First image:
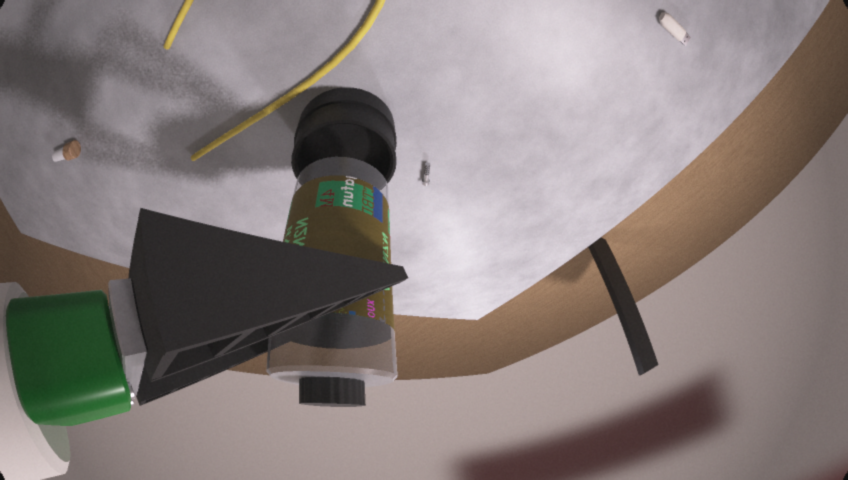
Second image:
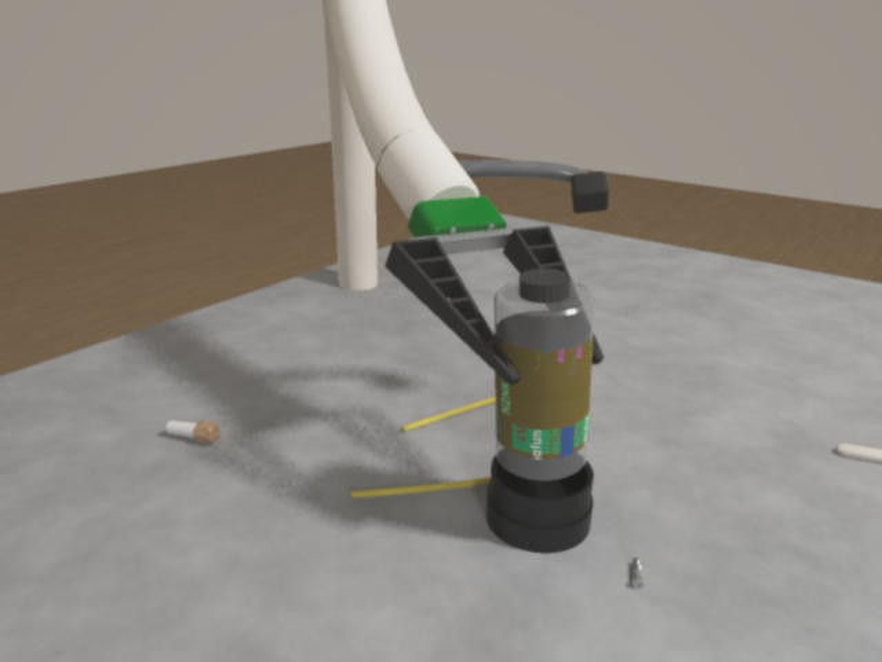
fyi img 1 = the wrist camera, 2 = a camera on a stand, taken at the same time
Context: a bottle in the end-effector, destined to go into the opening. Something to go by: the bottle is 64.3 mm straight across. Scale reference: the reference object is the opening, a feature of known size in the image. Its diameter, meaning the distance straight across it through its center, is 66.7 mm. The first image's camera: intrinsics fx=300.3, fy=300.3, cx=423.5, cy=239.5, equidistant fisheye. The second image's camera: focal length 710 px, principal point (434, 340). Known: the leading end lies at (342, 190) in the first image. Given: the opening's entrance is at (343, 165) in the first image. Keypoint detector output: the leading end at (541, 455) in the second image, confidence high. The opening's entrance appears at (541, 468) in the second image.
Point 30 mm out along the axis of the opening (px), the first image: (342, 195)
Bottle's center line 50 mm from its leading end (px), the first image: (336, 253)
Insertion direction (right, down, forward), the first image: [-0.15, -0.81, 0.57]
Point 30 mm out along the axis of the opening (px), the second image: (544, 433)
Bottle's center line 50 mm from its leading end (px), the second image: (542, 394)
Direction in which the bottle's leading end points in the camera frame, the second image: [0.05, 0.91, 0.42]
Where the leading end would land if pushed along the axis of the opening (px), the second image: (539, 475)
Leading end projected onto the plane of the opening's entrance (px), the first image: (342, 174)
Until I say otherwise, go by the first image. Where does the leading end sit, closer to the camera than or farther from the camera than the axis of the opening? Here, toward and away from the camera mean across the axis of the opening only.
Farther
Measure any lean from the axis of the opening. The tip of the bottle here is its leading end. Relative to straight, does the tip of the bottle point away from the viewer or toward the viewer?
toward
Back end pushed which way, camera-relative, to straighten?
Toward the camera.
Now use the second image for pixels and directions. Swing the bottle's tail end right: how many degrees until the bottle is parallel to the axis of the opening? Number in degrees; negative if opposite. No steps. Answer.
3
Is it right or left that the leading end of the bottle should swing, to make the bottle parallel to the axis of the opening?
Left
